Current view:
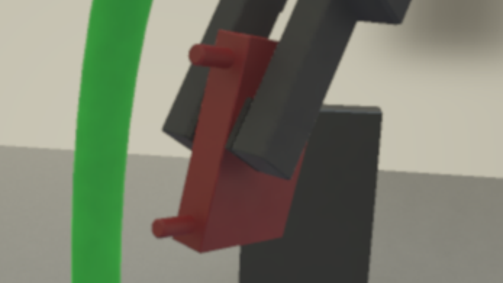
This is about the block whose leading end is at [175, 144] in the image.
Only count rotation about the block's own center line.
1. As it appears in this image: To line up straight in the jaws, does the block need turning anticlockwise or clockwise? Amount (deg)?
4.4° anticlockwise
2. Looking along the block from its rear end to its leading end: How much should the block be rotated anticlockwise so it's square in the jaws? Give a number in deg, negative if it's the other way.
-4.4
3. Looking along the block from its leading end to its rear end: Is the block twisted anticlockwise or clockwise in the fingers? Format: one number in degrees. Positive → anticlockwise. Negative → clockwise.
-4.4
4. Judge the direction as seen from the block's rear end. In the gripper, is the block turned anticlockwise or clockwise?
anticlockwise
